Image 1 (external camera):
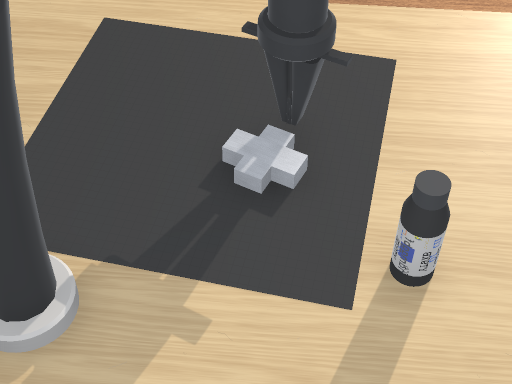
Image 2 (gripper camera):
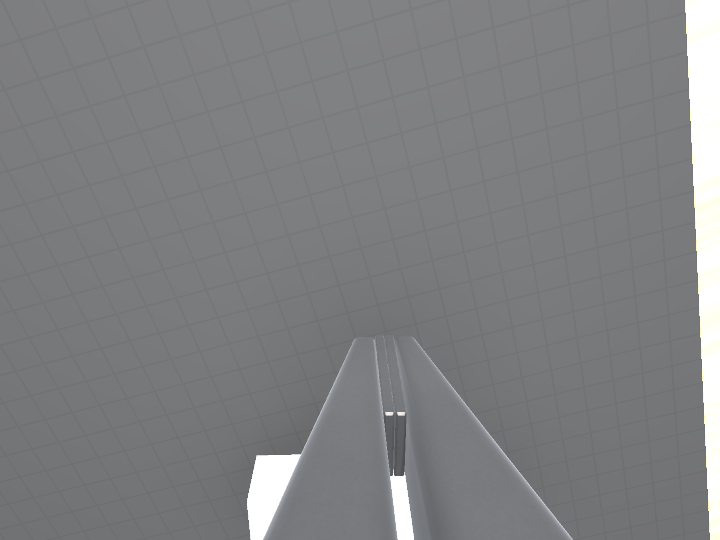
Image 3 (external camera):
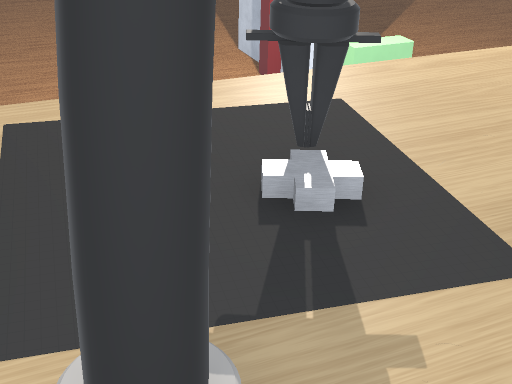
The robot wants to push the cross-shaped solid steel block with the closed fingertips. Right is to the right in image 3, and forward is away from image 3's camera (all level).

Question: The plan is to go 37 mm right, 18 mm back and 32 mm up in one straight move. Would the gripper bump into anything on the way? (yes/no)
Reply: no
